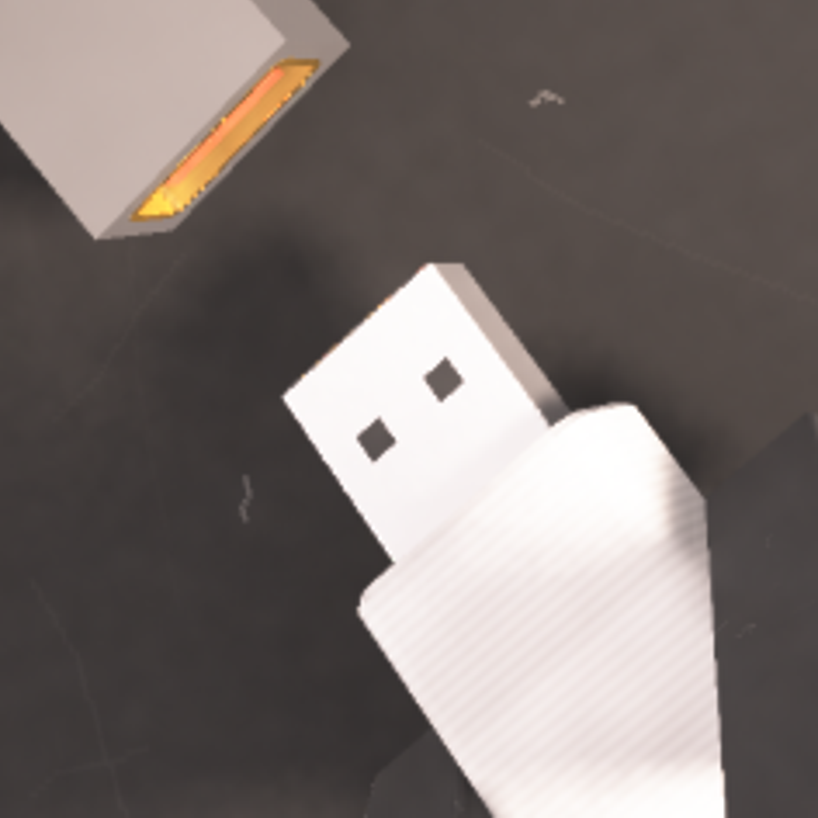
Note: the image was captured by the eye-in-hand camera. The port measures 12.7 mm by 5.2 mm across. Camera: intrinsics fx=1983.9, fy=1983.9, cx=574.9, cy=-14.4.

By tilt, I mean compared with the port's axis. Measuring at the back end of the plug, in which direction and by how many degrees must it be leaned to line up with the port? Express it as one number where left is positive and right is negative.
-4.8°
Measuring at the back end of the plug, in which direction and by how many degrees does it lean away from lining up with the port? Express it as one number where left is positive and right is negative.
+4.8°
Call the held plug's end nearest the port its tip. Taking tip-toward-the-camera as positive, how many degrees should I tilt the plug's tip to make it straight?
4.3 degrees
